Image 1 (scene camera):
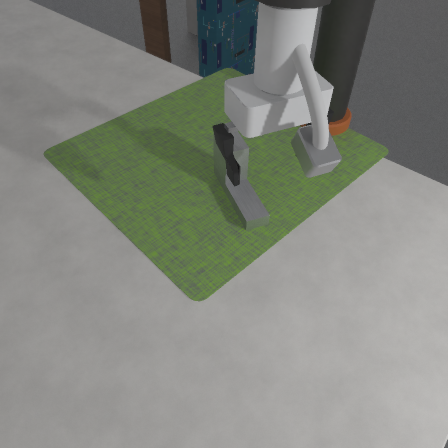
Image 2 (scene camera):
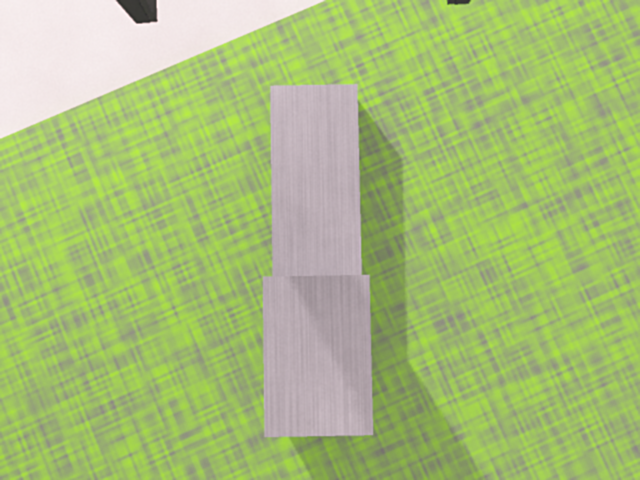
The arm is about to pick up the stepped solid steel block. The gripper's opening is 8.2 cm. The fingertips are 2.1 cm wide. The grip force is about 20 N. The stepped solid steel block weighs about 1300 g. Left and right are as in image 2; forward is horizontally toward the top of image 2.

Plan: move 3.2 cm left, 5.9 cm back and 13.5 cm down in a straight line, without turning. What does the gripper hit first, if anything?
The stepped solid steel block
